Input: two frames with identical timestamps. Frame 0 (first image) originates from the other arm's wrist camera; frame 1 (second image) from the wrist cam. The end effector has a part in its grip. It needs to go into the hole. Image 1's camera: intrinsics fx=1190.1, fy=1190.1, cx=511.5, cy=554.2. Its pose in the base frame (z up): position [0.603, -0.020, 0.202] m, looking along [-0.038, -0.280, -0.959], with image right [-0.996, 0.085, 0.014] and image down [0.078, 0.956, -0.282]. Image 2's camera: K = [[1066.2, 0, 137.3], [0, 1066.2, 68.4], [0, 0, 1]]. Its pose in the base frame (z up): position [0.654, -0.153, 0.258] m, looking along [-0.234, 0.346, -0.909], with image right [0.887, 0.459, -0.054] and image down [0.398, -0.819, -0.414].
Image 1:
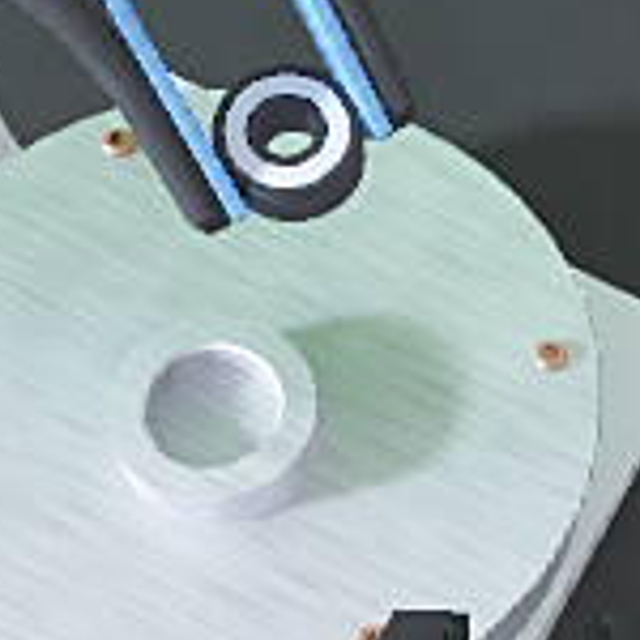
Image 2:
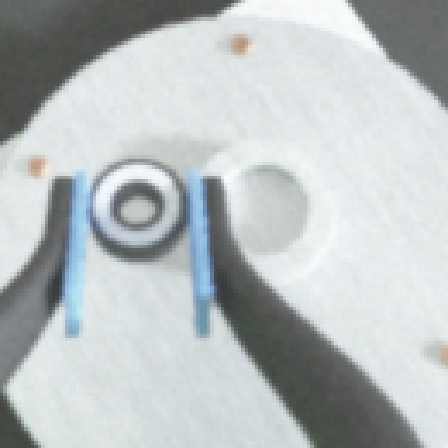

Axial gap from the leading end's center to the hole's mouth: 30.3 mm

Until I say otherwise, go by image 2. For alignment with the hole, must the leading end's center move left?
No

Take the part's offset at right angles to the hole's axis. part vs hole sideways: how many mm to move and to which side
20.6 mm, right

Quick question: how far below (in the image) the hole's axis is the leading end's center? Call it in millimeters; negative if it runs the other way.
8.1

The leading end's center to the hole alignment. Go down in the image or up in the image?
Up
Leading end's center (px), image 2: (138, 216)
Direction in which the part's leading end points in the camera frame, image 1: [-0.04, 0.22, 0.97]
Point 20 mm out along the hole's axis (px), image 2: (257, 181)
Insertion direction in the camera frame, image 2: [0.15, 0.36, 0.92]

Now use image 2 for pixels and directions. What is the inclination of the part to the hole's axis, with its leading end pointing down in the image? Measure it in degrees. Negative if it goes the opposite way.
7
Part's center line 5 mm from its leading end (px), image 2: (137, 205)
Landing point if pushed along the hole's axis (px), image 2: (161, 251)

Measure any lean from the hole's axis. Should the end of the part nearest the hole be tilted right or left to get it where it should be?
right

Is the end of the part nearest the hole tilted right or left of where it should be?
left
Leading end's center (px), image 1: (293, 156)
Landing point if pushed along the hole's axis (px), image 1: (315, 299)
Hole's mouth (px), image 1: (211, 404)
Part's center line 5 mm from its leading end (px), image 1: (287, 133)
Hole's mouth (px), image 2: (261, 207)
